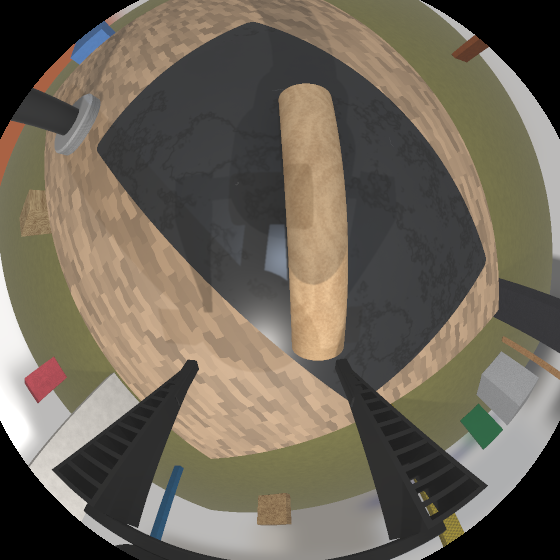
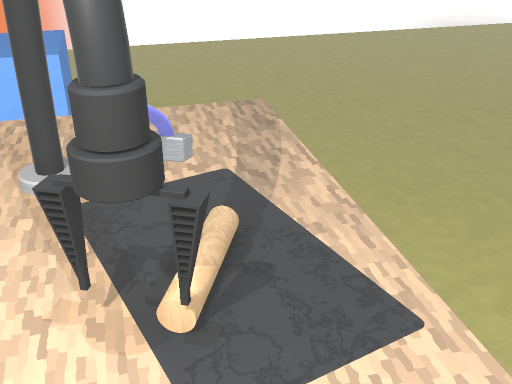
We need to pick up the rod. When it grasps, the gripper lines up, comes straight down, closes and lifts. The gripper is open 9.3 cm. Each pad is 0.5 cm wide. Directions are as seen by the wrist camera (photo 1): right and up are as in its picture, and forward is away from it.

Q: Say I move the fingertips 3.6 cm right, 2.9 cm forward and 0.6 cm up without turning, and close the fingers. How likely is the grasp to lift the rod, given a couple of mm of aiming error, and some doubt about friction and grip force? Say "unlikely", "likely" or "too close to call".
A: too close to call

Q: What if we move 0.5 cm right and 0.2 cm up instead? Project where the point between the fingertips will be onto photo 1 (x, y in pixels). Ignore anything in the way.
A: (272, 364)

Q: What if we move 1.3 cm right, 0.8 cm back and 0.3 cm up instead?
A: (284, 369)

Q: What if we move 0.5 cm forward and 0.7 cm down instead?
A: (265, 373)

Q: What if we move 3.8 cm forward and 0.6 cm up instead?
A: (268, 342)

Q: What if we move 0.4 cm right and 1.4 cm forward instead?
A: (272, 359)

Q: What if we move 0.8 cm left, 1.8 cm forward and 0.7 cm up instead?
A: (255, 349)

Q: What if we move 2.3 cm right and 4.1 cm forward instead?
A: (295, 347)

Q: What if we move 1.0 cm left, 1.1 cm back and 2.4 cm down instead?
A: (250, 405)
